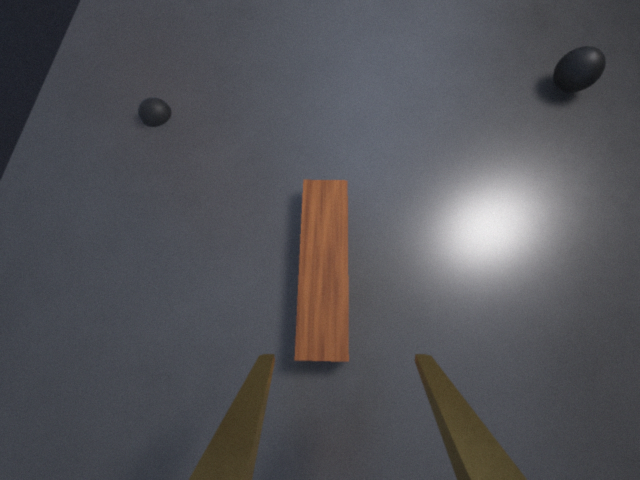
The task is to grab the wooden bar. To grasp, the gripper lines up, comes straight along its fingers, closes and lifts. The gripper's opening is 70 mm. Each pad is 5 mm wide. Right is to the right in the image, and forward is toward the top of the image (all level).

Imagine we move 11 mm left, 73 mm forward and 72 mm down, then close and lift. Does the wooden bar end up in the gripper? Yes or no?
Yes

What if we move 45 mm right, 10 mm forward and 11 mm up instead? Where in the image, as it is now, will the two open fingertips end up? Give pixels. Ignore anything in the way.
(367, 336) and (515, 336)

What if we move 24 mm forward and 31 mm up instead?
(266, 299) and (429, 299)

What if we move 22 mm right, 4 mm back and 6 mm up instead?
(317, 366) and (465, 367)

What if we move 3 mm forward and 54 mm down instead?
(287, 351) and (392, 351)

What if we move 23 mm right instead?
(320, 357) and (461, 357)

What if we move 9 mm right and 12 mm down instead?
(295, 356) and (426, 356)

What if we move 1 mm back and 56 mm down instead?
(287, 357) and (391, 357)

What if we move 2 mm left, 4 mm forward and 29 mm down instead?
(279, 348) and (397, 348)
